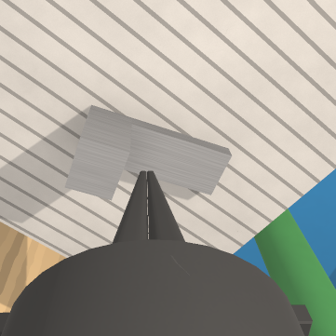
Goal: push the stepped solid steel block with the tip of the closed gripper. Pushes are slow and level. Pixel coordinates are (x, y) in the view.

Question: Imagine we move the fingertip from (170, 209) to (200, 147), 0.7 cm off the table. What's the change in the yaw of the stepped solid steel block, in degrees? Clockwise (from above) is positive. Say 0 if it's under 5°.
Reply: -34
